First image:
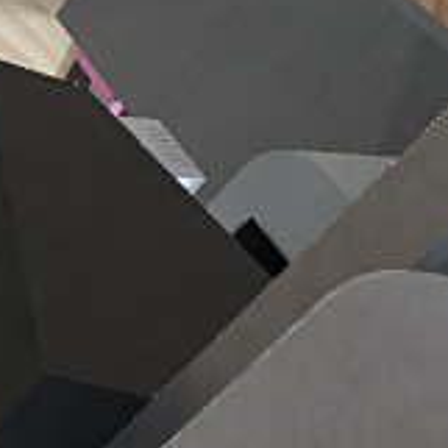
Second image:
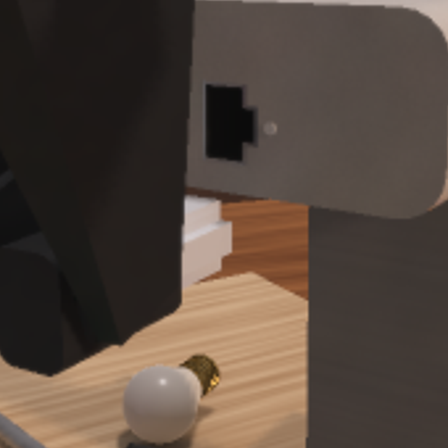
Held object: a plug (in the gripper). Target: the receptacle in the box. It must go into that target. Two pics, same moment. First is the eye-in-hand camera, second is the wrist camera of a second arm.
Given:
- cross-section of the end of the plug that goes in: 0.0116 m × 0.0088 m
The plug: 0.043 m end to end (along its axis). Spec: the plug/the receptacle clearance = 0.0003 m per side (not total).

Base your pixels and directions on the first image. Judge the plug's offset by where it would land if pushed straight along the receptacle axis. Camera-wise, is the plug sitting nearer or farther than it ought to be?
farther
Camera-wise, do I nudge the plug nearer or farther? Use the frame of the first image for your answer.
nearer
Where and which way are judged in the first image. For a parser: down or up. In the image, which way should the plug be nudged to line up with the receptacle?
down
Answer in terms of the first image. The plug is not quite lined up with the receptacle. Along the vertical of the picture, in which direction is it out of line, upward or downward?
Upward
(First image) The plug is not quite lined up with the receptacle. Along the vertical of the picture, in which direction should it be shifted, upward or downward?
Downward
